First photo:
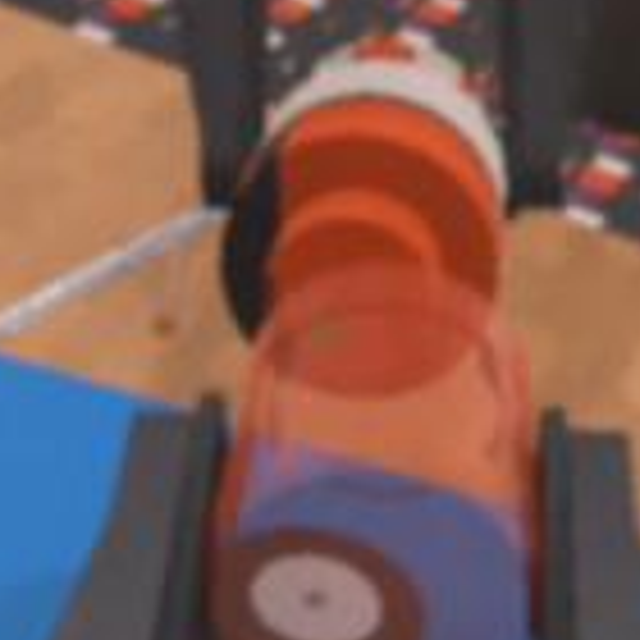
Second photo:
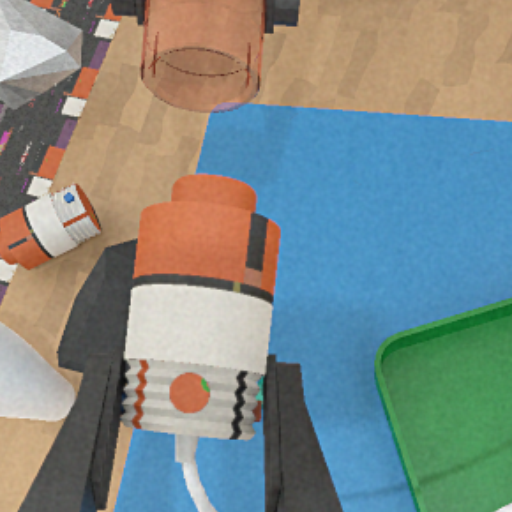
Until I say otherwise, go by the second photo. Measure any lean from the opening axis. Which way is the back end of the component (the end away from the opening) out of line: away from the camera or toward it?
Away from the camera

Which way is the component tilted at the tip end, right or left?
Right

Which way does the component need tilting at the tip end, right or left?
Left

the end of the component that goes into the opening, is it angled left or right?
right

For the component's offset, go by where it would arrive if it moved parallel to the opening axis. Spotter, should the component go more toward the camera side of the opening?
Yes

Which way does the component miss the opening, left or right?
right

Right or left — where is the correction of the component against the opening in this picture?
Left
